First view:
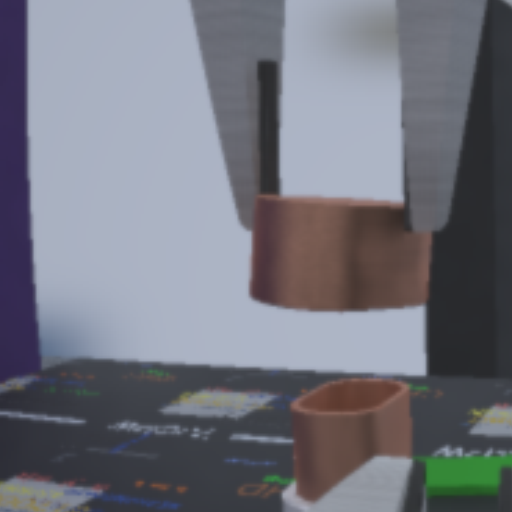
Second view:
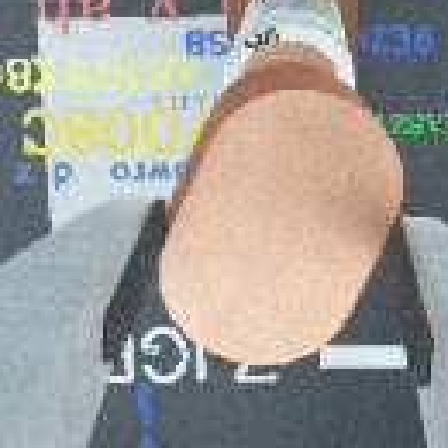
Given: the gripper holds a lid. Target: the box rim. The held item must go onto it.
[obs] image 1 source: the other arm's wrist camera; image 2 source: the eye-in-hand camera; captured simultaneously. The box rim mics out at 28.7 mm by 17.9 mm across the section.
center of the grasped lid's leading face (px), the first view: (339, 299)
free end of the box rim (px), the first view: (351, 395)
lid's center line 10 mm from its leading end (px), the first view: (343, 245)
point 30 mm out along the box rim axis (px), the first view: (346, 235)
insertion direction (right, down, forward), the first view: [0.02, 0.99, 0.13]
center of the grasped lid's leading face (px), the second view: (272, 184)
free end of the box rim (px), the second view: (287, 149)
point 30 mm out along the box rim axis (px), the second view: (284, 220)
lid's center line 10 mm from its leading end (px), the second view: (277, 207)
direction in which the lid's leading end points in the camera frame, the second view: [-0.07, -0.15, 0.99]
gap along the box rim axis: 18 mm
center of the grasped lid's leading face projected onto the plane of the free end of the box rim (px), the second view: (275, 146)
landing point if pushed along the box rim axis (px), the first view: (343, 394)

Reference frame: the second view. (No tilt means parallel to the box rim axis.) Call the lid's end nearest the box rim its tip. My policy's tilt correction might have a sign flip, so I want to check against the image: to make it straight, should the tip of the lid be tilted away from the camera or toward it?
The tip should be tilted toward the camera.

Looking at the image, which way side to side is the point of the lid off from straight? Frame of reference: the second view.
Left

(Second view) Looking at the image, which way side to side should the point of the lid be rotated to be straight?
Right

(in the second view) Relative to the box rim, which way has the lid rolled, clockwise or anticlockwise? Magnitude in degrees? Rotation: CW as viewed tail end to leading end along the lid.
clockwise, 26 deg

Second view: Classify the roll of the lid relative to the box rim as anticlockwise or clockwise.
clockwise

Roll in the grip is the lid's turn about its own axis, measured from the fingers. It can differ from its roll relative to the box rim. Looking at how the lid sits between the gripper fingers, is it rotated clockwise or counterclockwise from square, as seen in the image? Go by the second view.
Clockwise

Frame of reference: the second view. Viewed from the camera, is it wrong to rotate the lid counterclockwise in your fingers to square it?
No

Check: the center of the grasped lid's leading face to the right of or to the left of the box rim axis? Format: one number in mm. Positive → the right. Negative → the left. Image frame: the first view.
-2

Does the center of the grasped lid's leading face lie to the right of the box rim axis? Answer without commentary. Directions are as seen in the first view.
no

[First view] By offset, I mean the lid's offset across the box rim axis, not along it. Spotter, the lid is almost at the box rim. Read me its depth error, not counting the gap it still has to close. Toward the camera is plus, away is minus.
-1 mm

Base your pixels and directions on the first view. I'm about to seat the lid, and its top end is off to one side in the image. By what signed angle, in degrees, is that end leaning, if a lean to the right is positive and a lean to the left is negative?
6°

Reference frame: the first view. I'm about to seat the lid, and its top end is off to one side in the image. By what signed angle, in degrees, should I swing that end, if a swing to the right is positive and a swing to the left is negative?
-6°
